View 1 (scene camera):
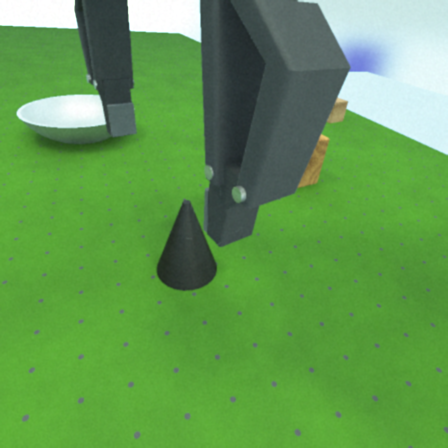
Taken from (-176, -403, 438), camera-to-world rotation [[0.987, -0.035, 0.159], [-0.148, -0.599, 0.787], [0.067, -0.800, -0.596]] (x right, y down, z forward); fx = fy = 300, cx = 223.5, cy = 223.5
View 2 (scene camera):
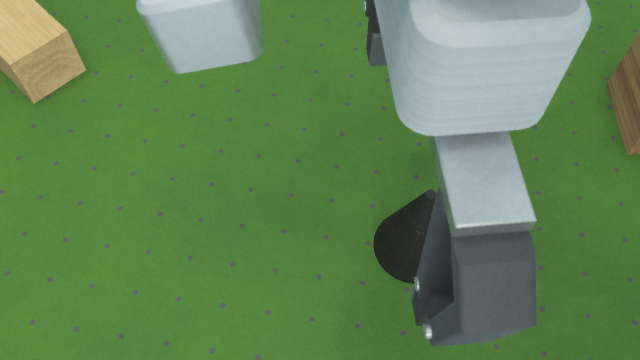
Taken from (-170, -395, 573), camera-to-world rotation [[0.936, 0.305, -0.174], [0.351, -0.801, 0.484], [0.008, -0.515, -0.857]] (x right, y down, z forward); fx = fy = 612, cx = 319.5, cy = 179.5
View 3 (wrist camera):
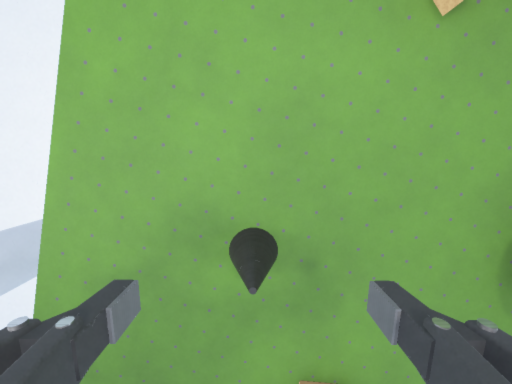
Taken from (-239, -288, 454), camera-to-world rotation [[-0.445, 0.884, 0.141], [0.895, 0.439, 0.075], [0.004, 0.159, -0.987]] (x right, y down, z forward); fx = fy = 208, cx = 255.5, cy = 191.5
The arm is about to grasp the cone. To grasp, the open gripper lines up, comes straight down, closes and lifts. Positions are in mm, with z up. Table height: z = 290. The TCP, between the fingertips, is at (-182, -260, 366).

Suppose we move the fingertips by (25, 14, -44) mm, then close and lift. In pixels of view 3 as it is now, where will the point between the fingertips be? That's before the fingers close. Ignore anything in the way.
(256, 291)

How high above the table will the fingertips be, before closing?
32 mm

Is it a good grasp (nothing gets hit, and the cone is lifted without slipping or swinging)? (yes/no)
no
